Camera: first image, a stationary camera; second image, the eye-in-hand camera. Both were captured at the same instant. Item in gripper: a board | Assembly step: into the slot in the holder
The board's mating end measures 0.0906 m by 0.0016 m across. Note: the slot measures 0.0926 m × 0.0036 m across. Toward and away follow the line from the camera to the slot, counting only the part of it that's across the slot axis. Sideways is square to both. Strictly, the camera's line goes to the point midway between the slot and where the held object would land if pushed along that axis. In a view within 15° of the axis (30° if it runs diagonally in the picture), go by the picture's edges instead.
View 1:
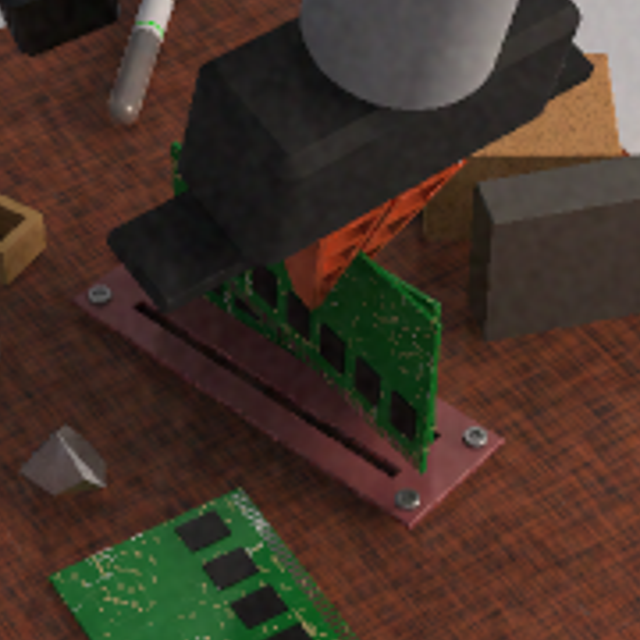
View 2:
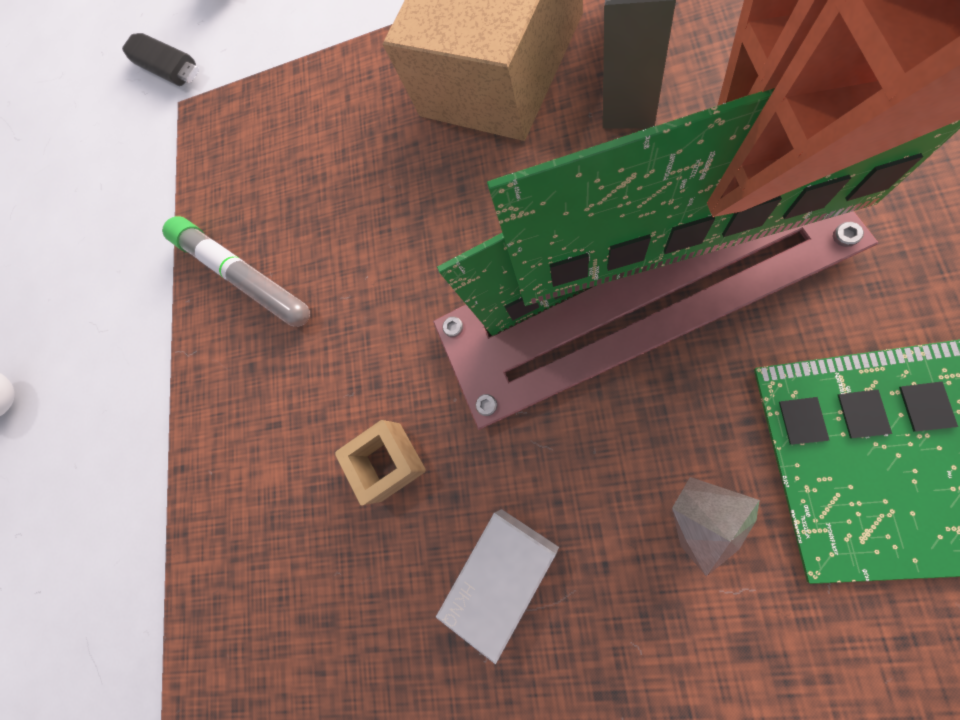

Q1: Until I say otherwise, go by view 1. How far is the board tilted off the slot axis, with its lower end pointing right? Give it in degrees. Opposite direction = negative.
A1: -2
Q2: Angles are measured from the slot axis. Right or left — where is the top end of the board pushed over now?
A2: It is pushed over to the right.
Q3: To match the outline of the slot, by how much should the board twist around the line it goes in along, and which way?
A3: Anticlockwise, 10°.
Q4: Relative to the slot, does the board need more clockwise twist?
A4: No.
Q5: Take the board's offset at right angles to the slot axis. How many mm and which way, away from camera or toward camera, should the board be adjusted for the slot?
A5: 5.0 mm away from the camera.
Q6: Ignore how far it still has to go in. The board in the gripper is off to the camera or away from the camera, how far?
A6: To the camera, 5.0 mm.
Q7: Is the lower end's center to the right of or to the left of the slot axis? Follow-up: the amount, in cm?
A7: 1.27 cm right
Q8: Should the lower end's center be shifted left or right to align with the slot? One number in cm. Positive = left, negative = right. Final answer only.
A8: 1.27
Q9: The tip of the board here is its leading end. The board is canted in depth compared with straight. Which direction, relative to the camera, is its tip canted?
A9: Away from the camera
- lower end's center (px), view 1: (311, 365)
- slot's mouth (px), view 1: (263, 385)
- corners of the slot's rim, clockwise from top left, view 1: (133, 307), (143, 300), (399, 468), (390, 476)
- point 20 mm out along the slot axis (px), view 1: (261, 333)
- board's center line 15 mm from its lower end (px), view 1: (313, 326)
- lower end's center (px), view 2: (690, 255)
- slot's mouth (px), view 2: (649, 308)
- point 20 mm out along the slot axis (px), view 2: (657, 283)
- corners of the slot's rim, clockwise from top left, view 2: (505, 371), (800, 229), (808, 239), (510, 381)
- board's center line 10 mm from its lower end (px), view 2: (700, 237)
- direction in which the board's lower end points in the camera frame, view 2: [0.20, 0.24, 0.95]
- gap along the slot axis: 1.31 cm
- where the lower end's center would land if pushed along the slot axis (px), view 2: (682, 274)
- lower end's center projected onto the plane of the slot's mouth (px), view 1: (311, 399)
